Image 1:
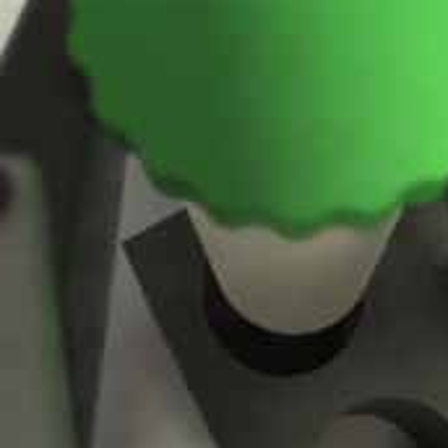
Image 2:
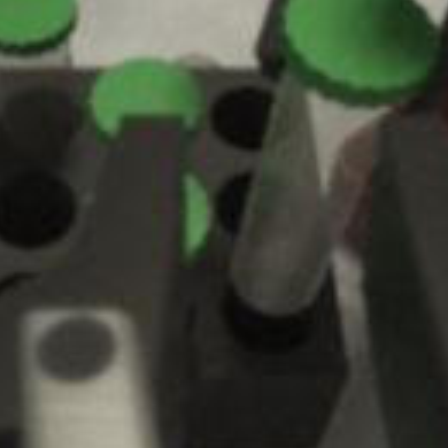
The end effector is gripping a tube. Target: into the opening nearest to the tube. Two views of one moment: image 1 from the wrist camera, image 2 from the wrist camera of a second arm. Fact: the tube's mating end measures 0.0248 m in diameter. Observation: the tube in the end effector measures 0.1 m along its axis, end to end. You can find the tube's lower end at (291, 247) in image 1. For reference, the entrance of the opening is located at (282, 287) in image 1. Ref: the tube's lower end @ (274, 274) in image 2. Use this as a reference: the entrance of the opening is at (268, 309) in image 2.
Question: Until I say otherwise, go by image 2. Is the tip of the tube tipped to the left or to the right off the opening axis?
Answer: Left

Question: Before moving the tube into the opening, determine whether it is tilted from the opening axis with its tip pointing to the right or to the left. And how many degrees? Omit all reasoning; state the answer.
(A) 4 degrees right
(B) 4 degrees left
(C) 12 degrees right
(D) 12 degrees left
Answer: B

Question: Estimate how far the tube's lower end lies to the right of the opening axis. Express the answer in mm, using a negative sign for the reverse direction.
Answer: -0.6

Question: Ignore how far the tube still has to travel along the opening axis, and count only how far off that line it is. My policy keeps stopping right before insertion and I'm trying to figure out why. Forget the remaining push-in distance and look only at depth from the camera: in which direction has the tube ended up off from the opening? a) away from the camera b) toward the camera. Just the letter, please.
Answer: b

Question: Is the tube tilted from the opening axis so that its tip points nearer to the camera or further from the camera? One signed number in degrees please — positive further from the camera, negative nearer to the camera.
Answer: -1

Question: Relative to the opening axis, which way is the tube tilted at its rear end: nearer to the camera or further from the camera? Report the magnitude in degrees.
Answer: 1 degree further
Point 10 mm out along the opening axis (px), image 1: (285, 277)
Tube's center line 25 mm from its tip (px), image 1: (292, 214)
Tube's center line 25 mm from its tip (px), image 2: (291, 227)
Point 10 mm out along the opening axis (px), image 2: (272, 293)
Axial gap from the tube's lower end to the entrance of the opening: 24.3 mm
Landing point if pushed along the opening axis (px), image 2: (265, 314)
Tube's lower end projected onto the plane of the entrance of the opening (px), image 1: (283, 277)
